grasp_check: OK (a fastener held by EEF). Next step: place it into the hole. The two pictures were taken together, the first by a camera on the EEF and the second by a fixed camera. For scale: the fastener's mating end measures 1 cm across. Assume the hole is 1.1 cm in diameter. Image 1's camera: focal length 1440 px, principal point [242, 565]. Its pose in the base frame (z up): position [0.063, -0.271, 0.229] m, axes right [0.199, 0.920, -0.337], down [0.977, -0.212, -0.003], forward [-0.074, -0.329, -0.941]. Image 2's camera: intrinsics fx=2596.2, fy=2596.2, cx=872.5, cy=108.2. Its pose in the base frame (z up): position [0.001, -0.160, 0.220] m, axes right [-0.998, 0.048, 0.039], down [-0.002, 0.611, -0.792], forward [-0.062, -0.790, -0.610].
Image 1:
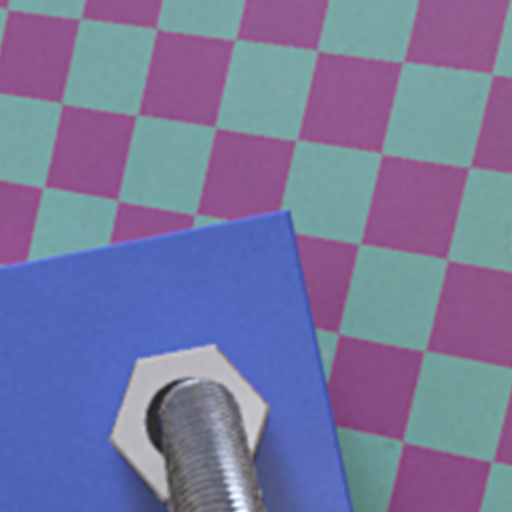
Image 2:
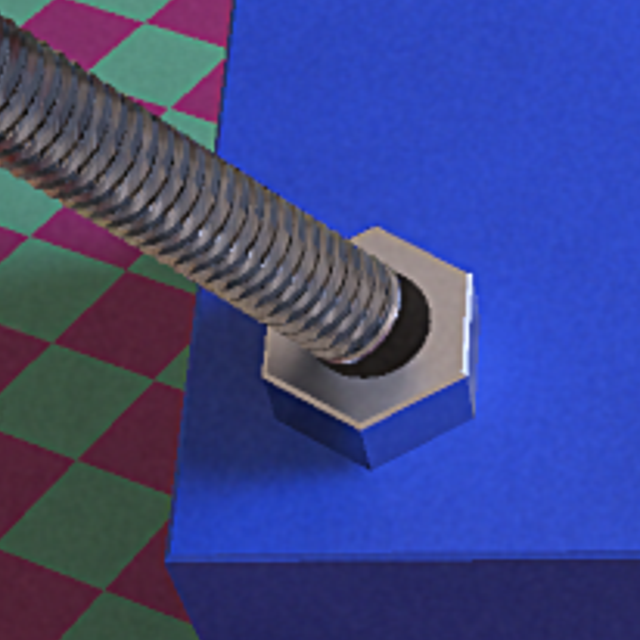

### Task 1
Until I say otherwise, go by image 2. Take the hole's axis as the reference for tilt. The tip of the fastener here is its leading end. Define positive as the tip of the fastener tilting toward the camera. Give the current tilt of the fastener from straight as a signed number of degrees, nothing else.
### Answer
11.4
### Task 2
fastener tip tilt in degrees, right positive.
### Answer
31.5
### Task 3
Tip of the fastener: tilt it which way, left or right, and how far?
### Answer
31.5° to the left
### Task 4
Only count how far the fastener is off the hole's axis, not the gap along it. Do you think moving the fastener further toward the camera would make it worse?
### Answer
Yes
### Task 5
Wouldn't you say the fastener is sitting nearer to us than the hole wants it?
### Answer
Yes
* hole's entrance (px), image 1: [188, 421]
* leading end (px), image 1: [200, 414]
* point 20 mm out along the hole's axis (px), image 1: [182, 389]
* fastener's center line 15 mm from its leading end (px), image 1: [208, 465]
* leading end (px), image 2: [358, 314]
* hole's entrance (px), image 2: [368, 322]
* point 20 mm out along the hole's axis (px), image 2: [341, 209]
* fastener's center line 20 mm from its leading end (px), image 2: [199, 215]
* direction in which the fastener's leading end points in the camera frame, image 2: [0.50, 0.46, 0.73]
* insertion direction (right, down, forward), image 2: [-0.05, 0.53, 0.84]
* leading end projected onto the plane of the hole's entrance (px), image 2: [364, 337]
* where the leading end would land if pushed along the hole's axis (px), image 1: [201, 420]
